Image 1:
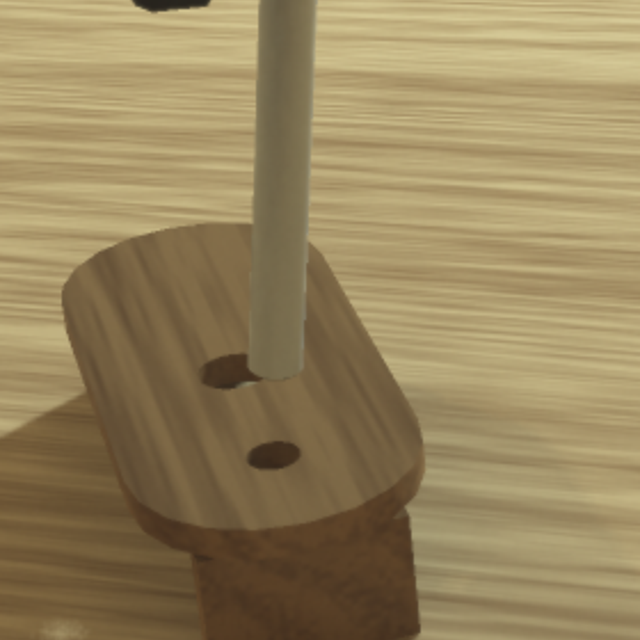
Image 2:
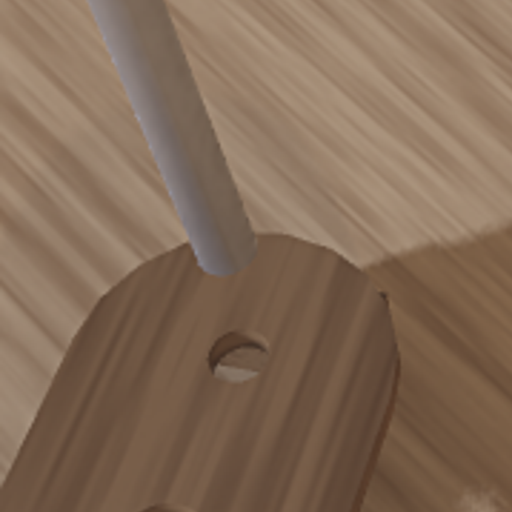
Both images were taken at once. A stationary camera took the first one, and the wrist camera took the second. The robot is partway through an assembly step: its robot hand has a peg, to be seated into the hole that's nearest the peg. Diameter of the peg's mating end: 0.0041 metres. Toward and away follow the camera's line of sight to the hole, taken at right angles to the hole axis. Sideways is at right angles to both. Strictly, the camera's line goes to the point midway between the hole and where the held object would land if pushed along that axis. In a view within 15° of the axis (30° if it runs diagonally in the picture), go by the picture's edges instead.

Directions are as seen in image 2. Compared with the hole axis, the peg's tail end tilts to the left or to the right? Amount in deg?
4 deg left
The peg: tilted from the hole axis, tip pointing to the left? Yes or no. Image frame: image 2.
No
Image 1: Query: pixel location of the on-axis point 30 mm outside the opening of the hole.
(230, 97)
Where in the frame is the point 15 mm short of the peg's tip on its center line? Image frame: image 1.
(281, 189)
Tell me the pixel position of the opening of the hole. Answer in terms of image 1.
(273, 455)
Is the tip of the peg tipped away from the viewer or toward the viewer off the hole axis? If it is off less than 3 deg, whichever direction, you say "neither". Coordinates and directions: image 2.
Toward
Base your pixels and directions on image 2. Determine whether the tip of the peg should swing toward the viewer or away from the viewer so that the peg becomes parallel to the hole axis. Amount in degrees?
7 deg away
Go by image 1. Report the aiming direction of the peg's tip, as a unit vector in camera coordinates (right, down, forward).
[-0.06, 0.91, 0.42]
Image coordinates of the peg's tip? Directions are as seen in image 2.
(229, 254)
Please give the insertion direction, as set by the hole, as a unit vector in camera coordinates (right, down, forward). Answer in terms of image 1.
[0.07, 0.91, 0.40]
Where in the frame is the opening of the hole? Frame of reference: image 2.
(238, 355)
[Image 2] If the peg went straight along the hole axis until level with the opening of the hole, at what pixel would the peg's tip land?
(247, 319)
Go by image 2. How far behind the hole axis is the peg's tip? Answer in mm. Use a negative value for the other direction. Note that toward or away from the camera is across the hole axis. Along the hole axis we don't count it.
+2.7
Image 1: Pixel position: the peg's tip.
(275, 369)
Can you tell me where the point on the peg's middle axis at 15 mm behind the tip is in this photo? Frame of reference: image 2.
(172, 115)
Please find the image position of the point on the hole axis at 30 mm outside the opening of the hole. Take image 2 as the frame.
(168, 111)
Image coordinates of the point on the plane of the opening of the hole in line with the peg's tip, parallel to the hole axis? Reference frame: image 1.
(287, 472)
